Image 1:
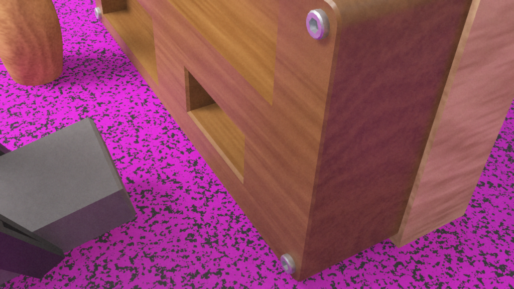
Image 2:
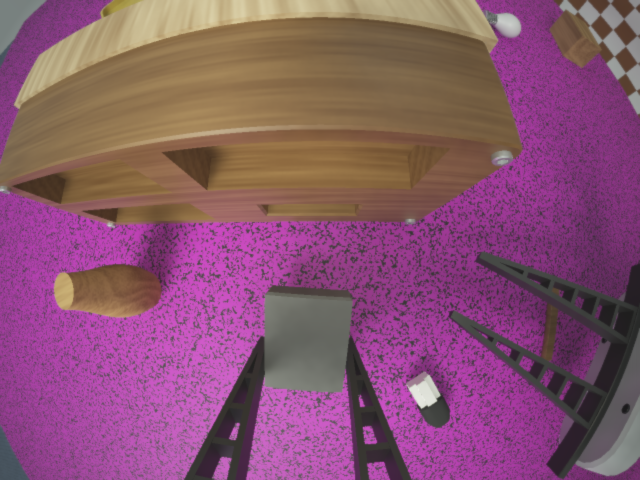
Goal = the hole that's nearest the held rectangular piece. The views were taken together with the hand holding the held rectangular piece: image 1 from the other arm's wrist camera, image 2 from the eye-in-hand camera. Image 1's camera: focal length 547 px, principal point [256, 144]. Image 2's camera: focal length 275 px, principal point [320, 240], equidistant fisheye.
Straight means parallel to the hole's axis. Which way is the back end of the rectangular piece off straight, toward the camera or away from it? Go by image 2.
Away from the camera, by 13°.
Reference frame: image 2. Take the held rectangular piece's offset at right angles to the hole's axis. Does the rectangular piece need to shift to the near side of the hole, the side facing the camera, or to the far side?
near
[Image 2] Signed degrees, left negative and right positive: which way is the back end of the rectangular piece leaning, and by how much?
-3°
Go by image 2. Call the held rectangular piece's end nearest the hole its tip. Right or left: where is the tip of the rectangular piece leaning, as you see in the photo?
right
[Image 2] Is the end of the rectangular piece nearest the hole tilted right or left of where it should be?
right
